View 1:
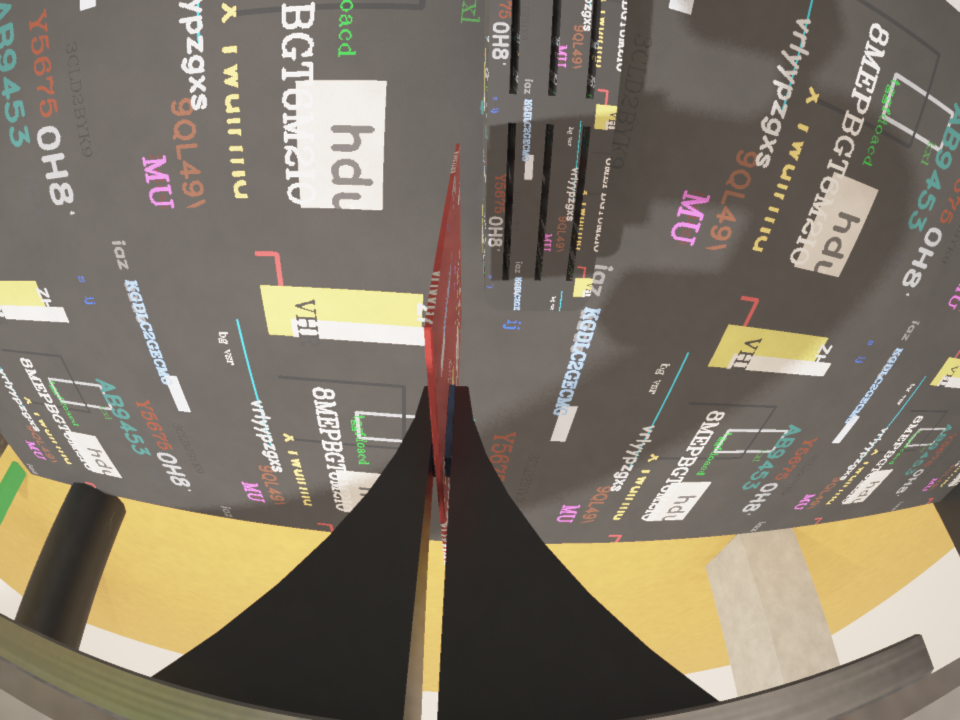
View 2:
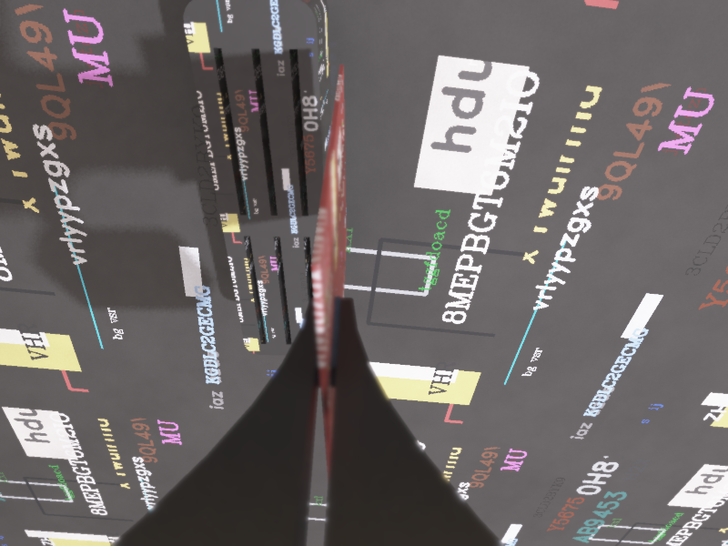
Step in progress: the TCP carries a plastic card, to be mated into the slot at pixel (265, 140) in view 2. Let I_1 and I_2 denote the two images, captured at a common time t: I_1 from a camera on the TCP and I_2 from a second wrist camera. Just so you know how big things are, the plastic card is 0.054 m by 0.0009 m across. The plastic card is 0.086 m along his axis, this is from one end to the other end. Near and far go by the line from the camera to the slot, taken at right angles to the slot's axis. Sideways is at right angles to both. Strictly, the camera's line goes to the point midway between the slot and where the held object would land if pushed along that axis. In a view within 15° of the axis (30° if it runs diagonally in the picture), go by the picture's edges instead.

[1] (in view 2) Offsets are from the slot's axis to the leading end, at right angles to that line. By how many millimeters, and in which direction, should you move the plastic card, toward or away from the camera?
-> 10.5 mm away from the camera
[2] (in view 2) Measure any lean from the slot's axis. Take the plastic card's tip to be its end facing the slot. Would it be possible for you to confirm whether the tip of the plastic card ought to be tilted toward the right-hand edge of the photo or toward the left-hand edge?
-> It ought to be tilted toward the right-hand edge.
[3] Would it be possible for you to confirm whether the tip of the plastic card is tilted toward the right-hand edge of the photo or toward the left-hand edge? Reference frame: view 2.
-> It is tilted toward the left-hand edge.
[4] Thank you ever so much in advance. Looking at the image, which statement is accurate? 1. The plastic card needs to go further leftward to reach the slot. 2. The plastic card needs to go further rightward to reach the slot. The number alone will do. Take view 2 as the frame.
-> 1
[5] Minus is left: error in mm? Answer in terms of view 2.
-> 24.5 mm
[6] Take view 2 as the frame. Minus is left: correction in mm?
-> -24.5 mm
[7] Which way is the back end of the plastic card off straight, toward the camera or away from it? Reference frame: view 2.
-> Away from the camera, by 2.3°.
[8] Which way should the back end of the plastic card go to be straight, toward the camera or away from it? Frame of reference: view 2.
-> Toward the camera, by 2.3°.
